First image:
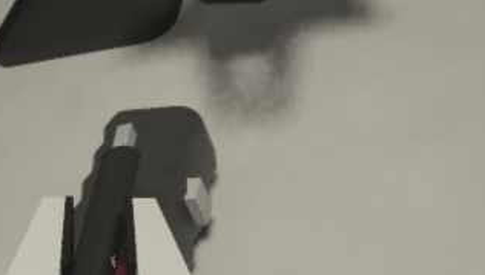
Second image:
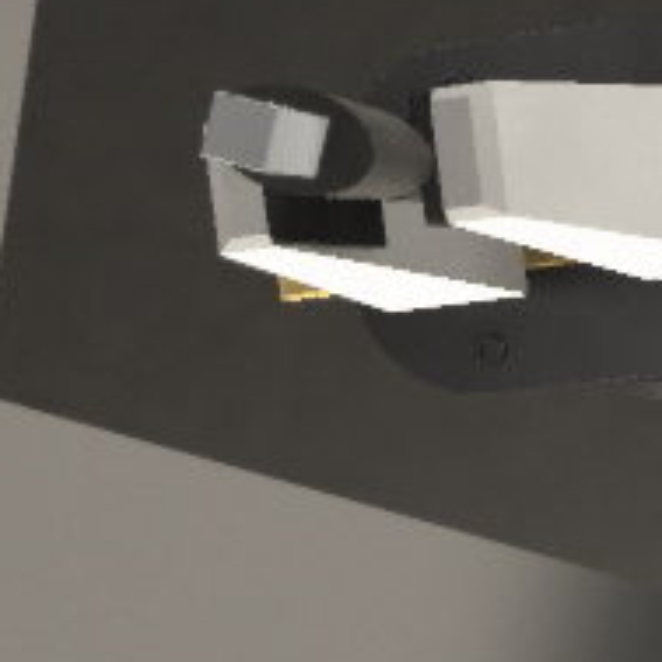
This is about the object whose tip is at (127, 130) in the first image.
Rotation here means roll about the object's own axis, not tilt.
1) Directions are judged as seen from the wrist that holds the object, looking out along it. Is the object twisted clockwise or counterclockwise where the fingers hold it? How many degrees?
22 degrees counterclockwise
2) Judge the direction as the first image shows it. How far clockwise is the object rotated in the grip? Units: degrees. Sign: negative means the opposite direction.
-22
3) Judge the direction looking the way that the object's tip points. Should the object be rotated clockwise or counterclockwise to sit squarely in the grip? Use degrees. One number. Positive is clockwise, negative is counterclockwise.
+22
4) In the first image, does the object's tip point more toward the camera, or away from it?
Away
